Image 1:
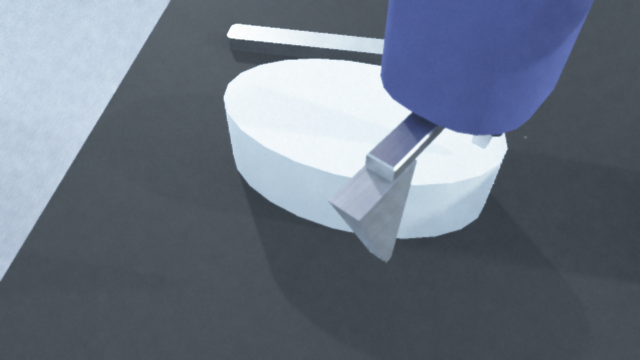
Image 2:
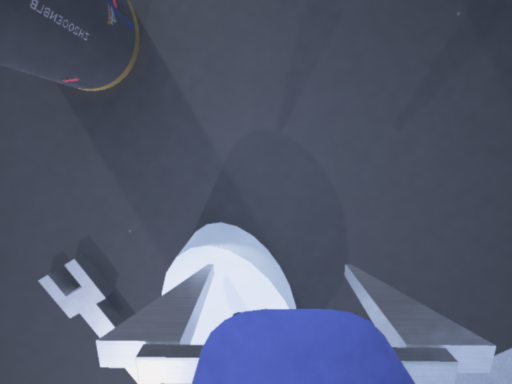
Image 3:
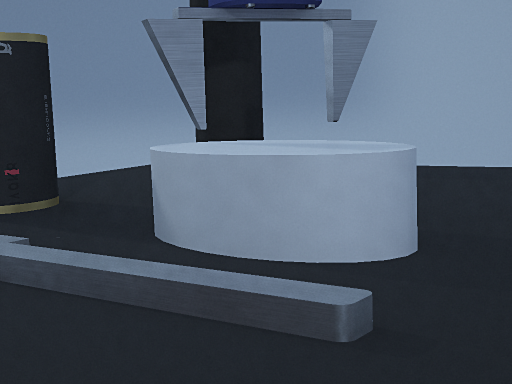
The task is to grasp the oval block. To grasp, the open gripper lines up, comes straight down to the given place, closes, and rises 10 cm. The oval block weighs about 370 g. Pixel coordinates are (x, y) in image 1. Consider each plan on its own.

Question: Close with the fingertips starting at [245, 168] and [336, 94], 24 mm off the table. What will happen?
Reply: A finger hits the oval block on the way in.

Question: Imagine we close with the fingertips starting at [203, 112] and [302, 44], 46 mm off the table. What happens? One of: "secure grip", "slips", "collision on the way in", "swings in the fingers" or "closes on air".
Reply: closes on air
